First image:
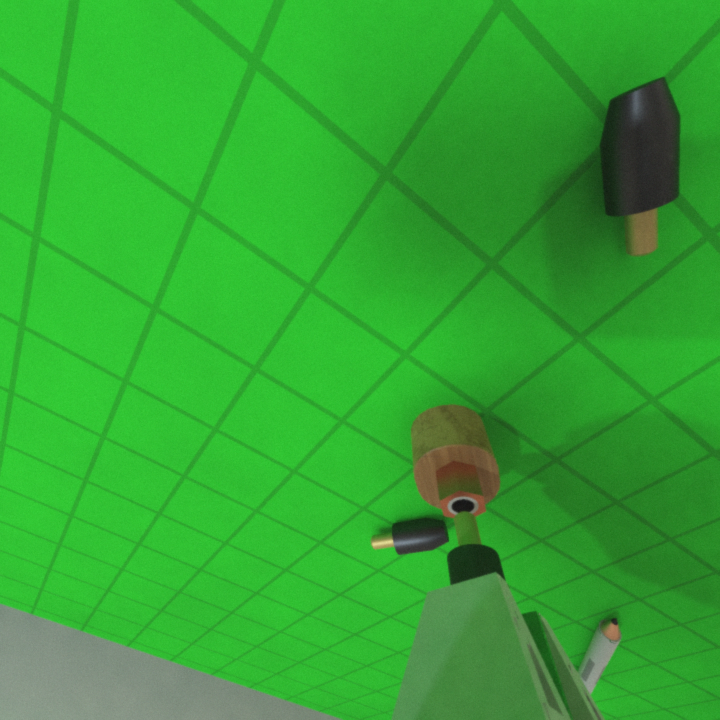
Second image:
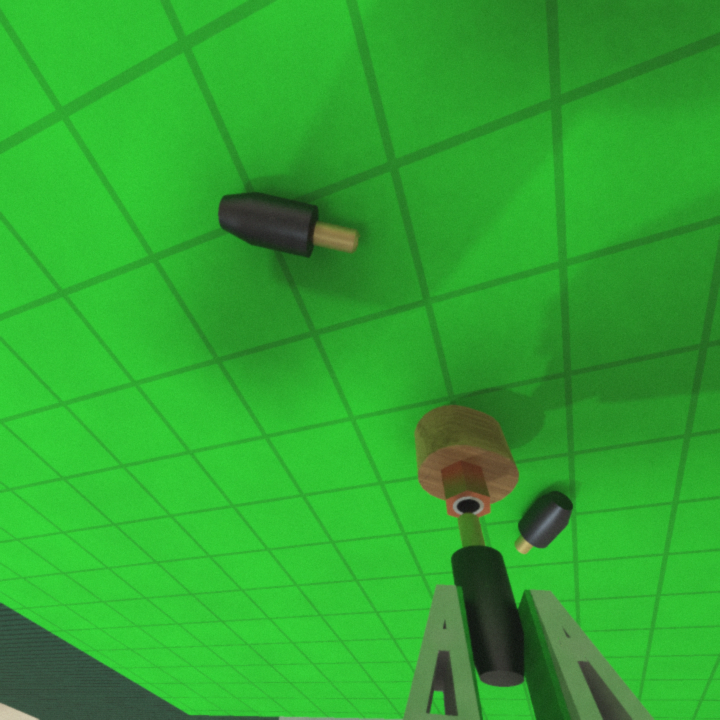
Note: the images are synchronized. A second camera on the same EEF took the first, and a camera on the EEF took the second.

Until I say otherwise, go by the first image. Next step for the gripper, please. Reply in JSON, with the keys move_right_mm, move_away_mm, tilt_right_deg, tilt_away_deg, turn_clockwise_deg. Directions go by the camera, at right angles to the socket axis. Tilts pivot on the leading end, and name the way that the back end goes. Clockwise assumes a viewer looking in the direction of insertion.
{"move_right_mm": 0.2, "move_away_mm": 0.8, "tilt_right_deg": 0, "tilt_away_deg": 0, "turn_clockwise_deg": 0}
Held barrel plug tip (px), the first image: [464, 515]
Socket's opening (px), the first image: [462, 506]
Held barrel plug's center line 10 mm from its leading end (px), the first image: [471, 554]
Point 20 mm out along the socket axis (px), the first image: [479, 586]
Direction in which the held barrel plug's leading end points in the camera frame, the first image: [0.09, -0.51, 0.86]
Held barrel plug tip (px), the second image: [467, 516]
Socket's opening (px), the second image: [468, 506]
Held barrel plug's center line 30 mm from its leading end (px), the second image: [498, 664]
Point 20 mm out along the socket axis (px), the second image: [485, 587]
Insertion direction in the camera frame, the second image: [0.09, -0.51, 0.86]
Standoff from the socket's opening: 3 mm
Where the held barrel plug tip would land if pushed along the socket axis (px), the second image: [465, 505]
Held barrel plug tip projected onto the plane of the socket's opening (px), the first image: [461, 504]
